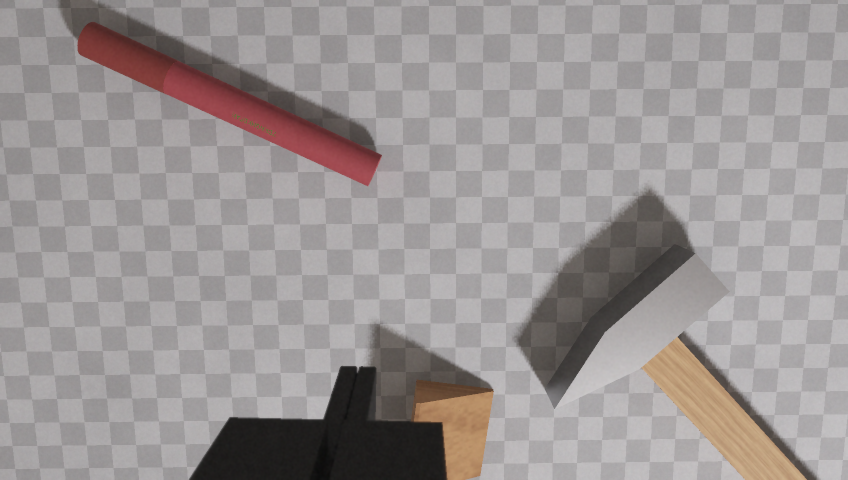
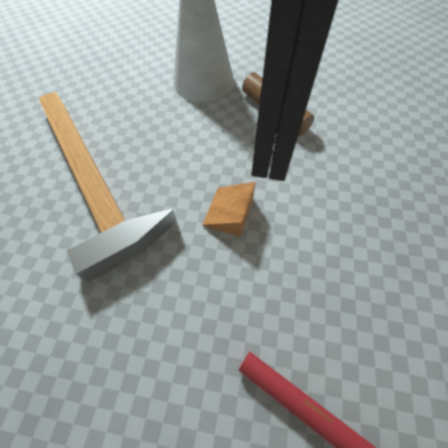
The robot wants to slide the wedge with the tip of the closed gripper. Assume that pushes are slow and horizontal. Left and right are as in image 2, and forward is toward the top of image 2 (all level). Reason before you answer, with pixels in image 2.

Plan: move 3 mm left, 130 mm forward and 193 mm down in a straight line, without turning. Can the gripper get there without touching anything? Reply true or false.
Path of the gripper's tip: (272, 152) to (233, 187)
Height above the table: 194 mm to 1 mm
After 212 mm, a finger hits the wedge at (235, 193).
Answer: false
